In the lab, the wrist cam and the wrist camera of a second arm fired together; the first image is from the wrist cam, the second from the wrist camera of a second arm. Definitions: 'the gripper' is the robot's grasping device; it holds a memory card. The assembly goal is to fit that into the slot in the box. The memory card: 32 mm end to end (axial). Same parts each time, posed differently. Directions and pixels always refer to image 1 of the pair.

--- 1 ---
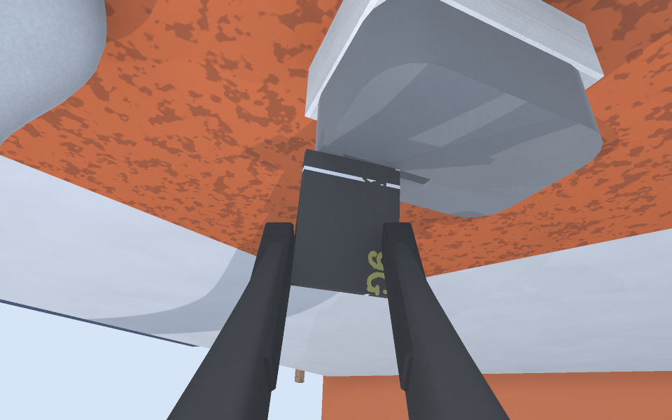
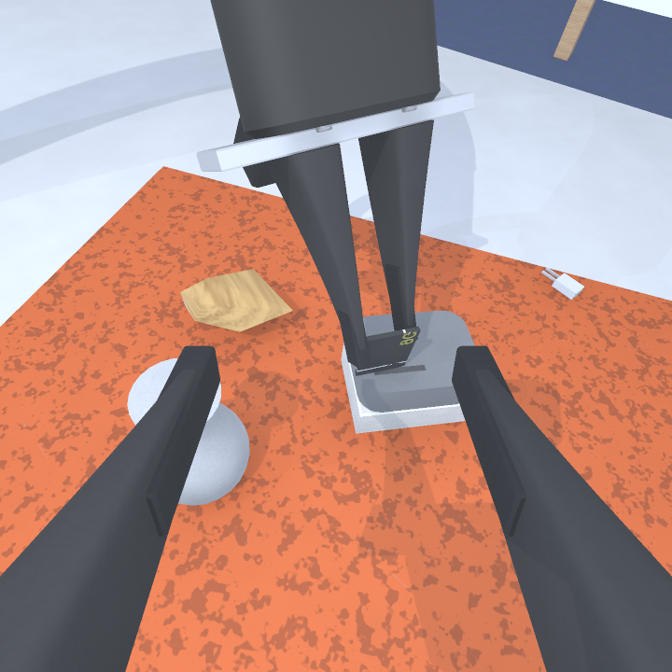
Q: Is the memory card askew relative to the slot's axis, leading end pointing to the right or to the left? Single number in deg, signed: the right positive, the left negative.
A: +3
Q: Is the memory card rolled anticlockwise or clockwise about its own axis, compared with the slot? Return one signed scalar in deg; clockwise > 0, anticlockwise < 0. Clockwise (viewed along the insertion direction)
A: -7
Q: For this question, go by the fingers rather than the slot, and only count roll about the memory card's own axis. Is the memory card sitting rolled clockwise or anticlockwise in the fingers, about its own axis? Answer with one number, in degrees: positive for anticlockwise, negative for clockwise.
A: -17
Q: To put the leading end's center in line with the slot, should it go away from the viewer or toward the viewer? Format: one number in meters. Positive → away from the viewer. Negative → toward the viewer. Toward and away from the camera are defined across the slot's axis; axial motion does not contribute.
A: +0.005
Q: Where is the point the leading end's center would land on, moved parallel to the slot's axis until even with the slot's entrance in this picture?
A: x=353, y=159

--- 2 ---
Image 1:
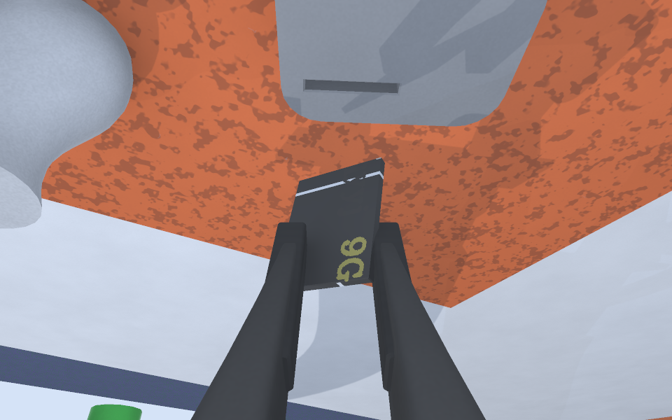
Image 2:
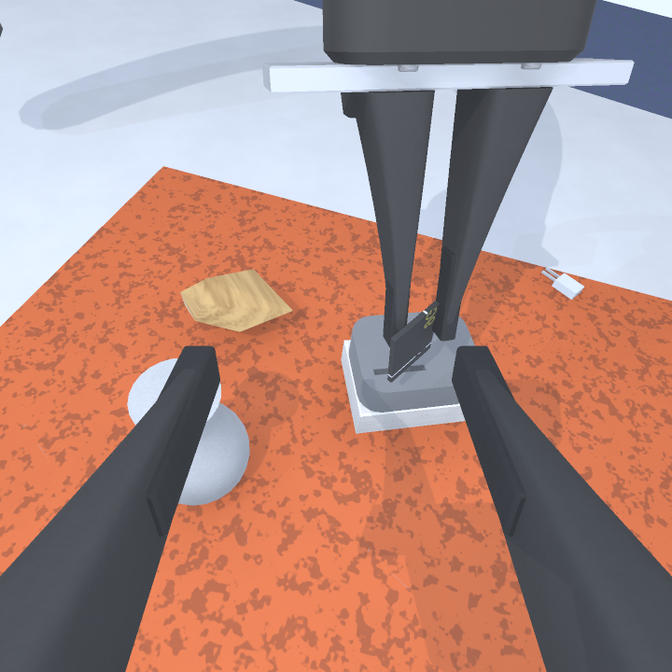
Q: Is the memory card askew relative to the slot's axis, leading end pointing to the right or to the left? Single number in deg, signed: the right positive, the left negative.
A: +8
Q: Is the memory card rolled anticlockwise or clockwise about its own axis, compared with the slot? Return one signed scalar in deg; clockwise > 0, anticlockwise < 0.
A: -33
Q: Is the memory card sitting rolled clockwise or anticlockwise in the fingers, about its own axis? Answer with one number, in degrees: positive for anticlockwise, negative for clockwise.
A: +30
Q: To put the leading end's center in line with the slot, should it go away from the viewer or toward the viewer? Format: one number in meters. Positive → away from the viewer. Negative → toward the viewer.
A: -0.010
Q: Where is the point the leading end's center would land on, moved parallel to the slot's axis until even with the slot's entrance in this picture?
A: x=339, y=118
